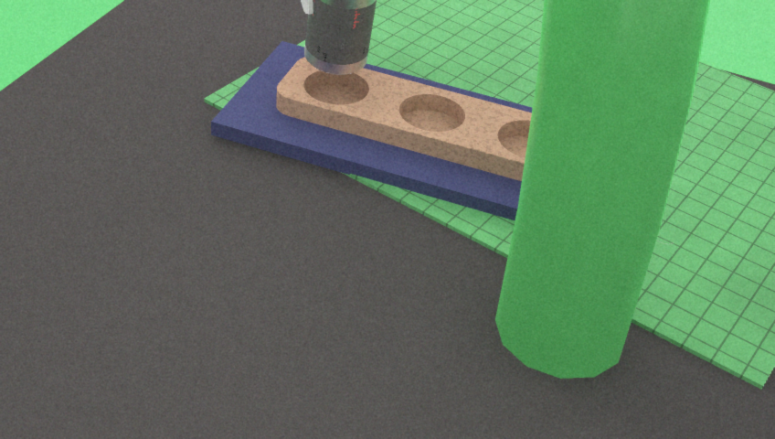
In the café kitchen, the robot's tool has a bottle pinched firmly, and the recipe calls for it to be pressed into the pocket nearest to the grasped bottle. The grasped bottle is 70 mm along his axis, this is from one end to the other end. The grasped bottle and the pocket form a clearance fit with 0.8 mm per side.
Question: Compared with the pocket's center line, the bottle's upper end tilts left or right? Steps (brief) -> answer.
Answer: Bottom at (335, 58)
30 mm back along its center line: (341, 15)
If it were straight, that would be at (338, 13)
The difference has a component of 2.5 px right
At about 1.73 px/mm, that's 2.5 / 1.73 = 1.4 mm
Its upper end leans asin(1.4 / 30) = 3° that way, so its bottom points left
Final answer: right
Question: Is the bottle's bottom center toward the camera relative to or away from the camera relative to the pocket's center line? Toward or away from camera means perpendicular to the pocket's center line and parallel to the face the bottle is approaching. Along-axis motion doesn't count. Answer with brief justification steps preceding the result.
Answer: Bottom at (335, 58), pocket at (336, 86)
Gap along the axis ≈ 14.2 mm
Pushed straight in, it lands at (333, 78)
Its miss has a component of 7.6 px away from the camera
Scale that way ≈ 0.89 px/mm
Offset = 7.6 / 0.89 = 8.5 mm
Final answer: away
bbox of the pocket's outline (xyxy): [303, 69, 369, 104]
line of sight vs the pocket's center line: 58°
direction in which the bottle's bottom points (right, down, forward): [-0.15, 0.73, 0.67]
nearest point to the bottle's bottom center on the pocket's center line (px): (338, 66)
